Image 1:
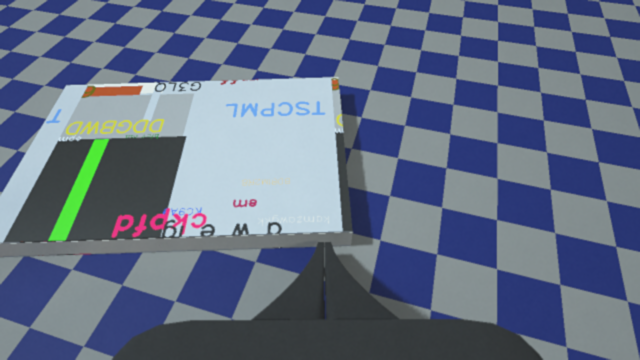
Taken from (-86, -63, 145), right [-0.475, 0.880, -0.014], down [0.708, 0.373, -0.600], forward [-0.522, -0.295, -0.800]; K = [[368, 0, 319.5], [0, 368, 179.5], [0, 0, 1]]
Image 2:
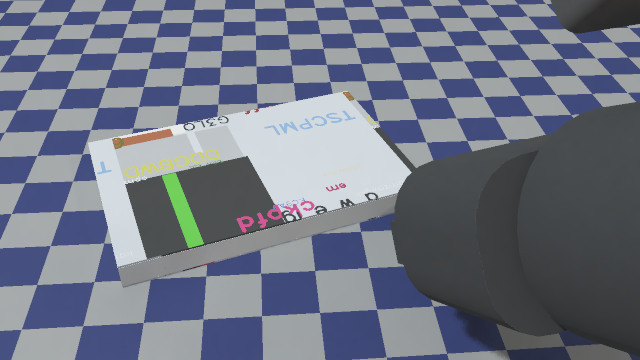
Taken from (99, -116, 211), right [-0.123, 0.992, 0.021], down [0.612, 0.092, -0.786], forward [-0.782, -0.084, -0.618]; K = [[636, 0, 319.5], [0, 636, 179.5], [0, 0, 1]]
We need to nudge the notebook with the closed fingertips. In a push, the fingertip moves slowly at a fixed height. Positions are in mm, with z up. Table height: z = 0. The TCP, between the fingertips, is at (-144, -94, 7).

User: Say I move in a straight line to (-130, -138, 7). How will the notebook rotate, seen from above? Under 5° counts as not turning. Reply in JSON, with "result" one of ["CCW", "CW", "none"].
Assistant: {"result": "none"}
